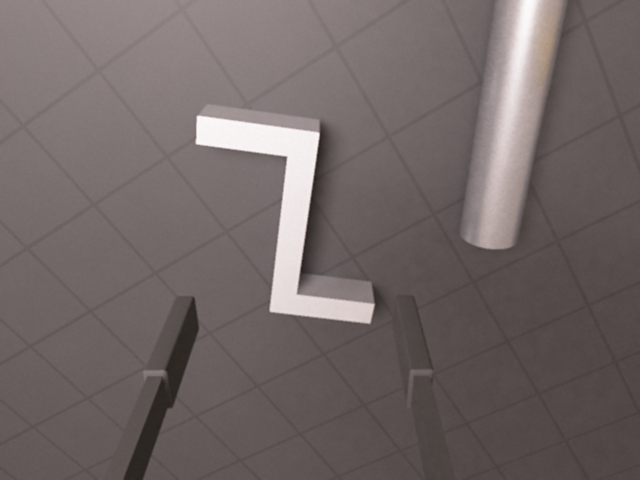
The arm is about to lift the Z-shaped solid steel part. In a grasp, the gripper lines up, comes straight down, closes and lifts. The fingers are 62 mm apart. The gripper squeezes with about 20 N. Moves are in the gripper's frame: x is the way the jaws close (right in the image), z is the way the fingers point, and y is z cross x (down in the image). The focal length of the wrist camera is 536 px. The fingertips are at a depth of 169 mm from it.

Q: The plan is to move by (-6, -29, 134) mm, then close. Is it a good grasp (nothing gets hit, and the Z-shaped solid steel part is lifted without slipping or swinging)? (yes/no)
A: no

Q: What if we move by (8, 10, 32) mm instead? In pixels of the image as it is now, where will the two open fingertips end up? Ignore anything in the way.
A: (238, 284) and (402, 283)

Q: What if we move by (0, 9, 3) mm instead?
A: (202, 329) and (390, 328)
